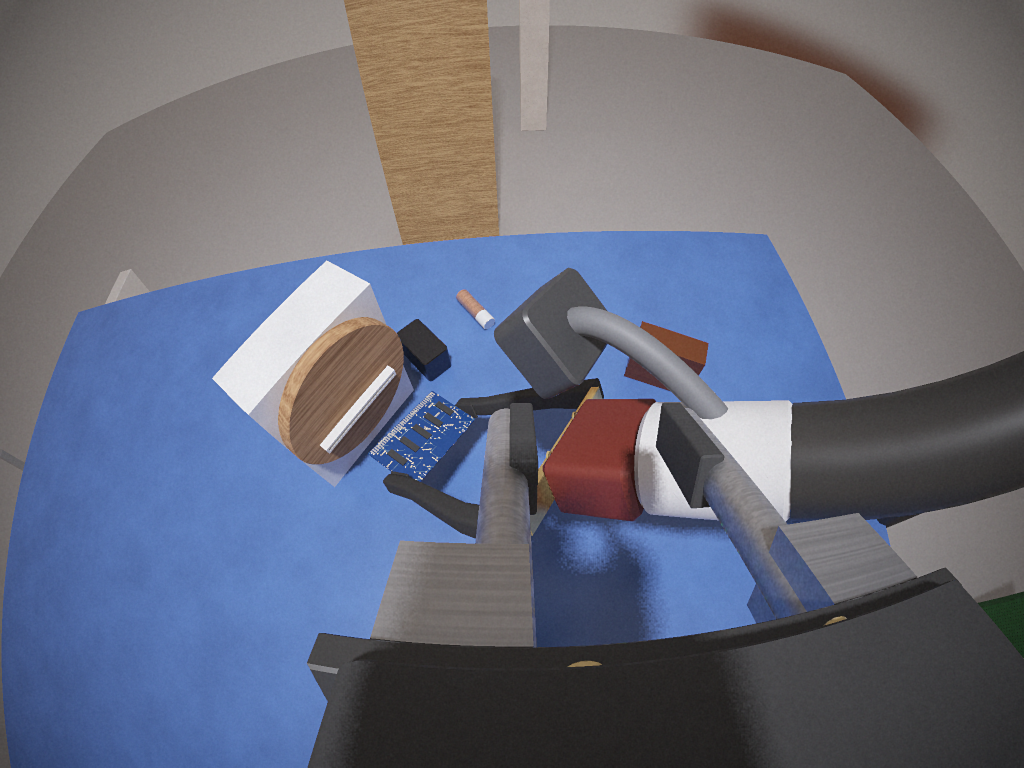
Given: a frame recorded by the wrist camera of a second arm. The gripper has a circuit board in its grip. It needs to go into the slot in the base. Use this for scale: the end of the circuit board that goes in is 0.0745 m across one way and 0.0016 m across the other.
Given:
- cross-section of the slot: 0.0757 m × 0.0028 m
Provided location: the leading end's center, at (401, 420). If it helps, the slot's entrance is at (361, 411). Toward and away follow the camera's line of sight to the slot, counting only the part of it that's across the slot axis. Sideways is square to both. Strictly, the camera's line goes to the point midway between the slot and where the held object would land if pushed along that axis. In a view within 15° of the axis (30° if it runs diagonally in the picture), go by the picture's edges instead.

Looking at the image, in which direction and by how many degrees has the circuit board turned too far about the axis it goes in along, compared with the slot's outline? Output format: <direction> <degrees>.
clockwise 20
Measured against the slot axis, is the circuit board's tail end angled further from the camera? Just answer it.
Yes
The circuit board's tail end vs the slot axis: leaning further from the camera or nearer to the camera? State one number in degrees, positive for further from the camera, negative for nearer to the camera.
7
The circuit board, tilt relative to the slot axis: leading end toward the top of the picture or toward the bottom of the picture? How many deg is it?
Up, 1 degree
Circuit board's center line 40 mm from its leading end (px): (446, 451)
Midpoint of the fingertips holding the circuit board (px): (428, 442)
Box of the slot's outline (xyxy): [329, 373, 393, 450]
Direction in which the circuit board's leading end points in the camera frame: [-0.84, -0.52, 0.16]
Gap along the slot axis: 31 mm
